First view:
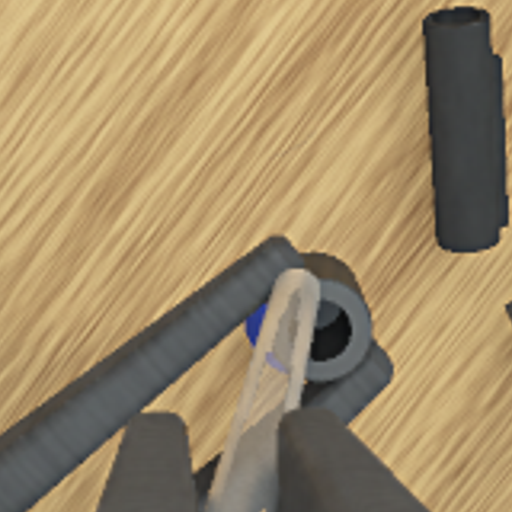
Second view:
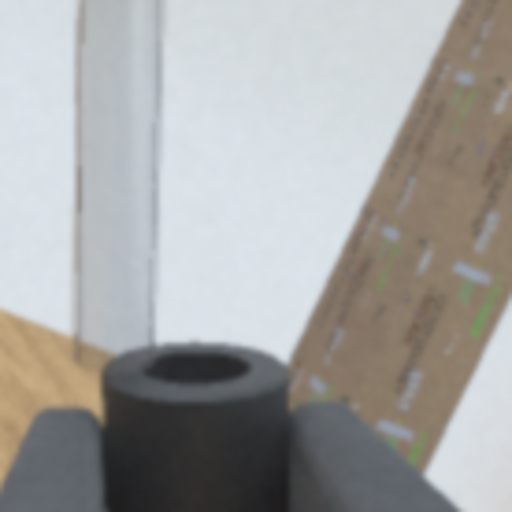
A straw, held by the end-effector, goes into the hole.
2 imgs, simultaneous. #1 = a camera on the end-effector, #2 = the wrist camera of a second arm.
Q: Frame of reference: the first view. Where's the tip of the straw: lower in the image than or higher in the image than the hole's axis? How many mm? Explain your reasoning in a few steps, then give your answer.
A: Leading end at [296, 291], hole at [320, 330]
Gap along the axis ≈ 0.6 mm
Pushed straight in, it lands at [296, 290]
Its miss has a component of 39.6 px toward the top of the picture
Scale that way ≈ 6.67 px/mm
Offset = 39.6 / 6.67 = 5.9 mm
=> higher, 5.9 mm
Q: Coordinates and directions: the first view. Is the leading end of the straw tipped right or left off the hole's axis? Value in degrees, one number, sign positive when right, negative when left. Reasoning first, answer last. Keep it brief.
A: Leading end at [296, 291]
50 mm back along its center line: [270, 394]
If it were straight, that would be at [304, 351]
The difference has a component of 33.2 px left
At about 8.51 px/mm, that's 33.2 / 8.51 = 3.9 mm
Its tail end leans asin(3.9 / 50) = 4° that way, so its leading end points right
=> 4
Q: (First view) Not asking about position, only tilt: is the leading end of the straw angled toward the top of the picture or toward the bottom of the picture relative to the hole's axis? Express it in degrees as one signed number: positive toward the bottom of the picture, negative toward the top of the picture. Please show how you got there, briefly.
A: Leading end at [296, 291]
50 mm back along its center line: [270, 394]
If it were straight, that would be at [304, 351]
The difference has a component of 44.8 px toward the bottom of the picture
At about 8.33 px/mm, that's 44.8 / 8.33 = 5.4 mm
Its tail end leans asin(5.4 / 50) = 6° that way, so its leading end points toward the top of the picture
=> -6
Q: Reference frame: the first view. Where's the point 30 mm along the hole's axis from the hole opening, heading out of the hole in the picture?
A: [327, 368]
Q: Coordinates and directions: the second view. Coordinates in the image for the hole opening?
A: [195, 367]
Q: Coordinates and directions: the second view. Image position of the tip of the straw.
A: [113, 357]
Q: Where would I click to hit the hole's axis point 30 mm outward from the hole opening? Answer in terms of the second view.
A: [194, 7]
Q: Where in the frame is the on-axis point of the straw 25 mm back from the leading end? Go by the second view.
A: [119, 69]
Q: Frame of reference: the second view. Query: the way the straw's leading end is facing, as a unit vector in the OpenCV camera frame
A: [-0.02, 0.92, 0.38]
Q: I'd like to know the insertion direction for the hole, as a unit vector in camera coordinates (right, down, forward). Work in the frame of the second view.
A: [0.01, 0.97, 0.26]
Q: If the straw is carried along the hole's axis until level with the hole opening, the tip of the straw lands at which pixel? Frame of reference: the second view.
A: [113, 364]
